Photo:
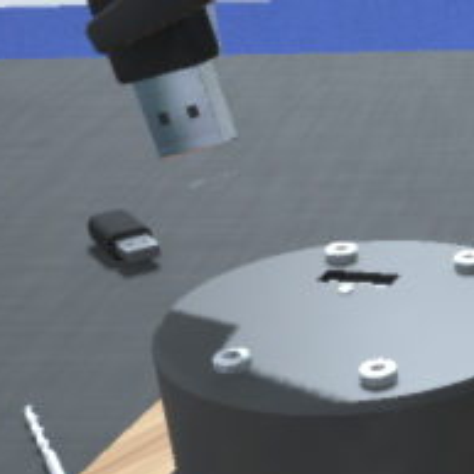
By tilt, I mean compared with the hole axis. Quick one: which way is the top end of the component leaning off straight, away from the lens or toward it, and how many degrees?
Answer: Away from the lens, 10°
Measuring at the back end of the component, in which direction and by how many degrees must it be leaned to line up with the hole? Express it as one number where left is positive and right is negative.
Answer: -11°
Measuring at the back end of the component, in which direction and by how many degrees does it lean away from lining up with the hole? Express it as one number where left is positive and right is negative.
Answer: +11°
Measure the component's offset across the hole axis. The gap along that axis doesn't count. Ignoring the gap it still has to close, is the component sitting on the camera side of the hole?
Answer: No
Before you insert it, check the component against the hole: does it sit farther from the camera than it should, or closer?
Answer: Farther
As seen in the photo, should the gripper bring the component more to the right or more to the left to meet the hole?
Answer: It should bring it more to the right.
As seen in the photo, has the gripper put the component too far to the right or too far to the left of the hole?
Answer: It has put it too far to the left.
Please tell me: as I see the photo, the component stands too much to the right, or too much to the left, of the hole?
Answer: Too much to the left
